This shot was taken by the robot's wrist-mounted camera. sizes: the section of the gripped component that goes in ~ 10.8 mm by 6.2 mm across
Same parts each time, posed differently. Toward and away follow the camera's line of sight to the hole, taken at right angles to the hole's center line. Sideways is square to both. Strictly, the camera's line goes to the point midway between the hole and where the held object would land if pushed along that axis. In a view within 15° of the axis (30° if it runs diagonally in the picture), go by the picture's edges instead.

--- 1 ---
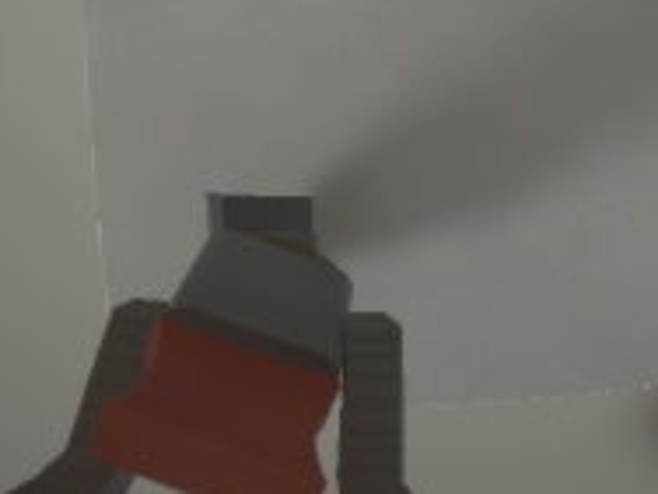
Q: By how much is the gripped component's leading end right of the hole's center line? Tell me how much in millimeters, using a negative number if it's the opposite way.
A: 3.6

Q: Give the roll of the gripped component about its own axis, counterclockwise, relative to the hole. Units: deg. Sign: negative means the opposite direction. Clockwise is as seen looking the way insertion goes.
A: -20

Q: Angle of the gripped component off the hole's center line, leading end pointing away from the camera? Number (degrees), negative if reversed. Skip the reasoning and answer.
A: 0
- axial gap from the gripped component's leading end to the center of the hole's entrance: 0.1 mm

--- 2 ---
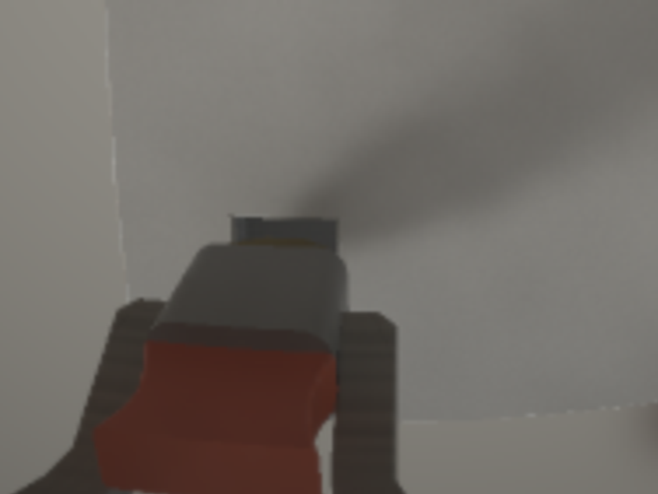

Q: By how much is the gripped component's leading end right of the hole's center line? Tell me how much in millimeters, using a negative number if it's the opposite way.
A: 0.0

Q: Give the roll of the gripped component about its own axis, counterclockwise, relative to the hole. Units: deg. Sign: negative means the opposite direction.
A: 0

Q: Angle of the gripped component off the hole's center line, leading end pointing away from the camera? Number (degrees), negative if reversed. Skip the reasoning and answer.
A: 0
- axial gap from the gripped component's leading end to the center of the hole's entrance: 0.1 mm

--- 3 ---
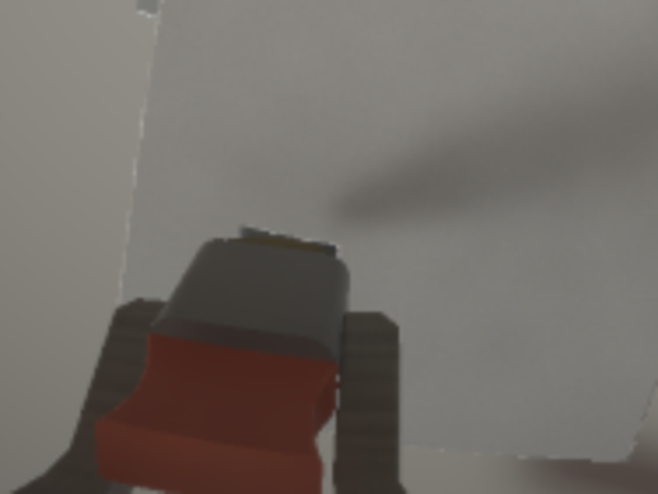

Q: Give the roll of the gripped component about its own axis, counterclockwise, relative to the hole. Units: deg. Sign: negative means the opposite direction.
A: 6
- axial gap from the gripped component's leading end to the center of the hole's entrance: 4.6 mm

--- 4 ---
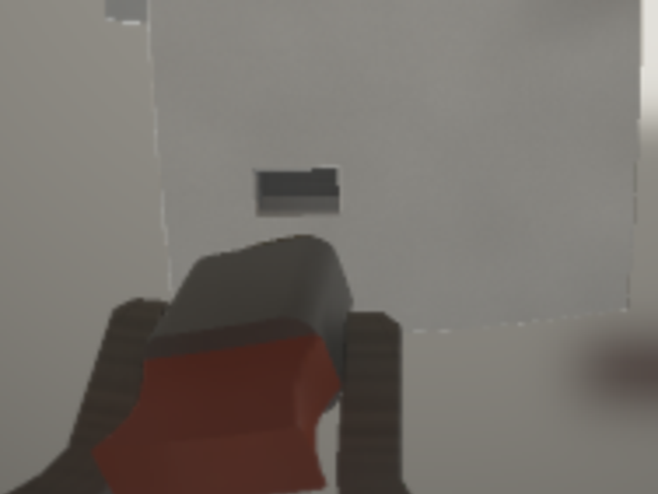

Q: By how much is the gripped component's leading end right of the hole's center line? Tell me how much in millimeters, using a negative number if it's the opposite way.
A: -0.9

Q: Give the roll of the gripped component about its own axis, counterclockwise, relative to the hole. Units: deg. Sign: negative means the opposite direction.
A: 15

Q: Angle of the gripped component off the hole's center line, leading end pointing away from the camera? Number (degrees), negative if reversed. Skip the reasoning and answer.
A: 2
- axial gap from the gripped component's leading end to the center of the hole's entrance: 24.5 mm

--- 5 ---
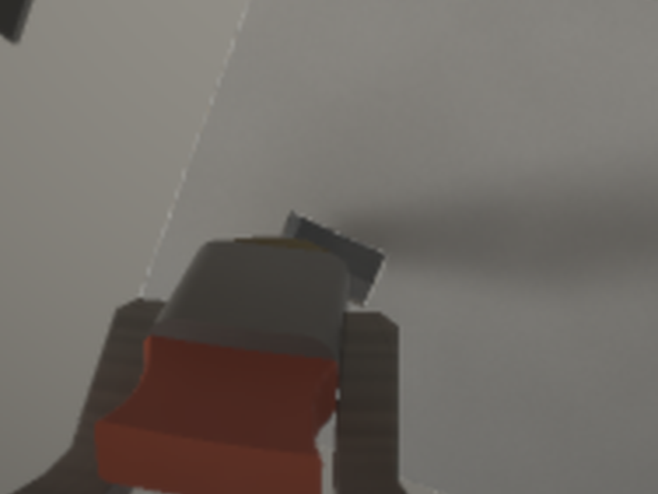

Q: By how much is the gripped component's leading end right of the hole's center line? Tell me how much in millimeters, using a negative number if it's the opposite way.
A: -4.4

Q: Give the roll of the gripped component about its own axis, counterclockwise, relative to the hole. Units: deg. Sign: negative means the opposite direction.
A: 17

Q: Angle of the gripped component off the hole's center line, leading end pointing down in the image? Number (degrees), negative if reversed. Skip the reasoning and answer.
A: -5
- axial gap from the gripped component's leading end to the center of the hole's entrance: 2.0 mm

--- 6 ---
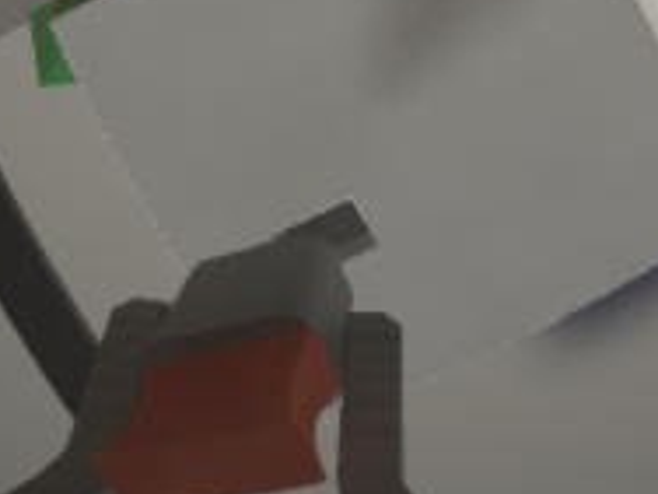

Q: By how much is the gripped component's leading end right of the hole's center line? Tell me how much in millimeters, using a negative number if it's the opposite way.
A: -4.0

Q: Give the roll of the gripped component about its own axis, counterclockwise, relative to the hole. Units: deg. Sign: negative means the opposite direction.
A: -8

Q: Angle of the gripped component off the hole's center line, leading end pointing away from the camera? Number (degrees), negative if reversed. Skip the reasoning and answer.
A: -3
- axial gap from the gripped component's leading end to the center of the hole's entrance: 13.7 mm
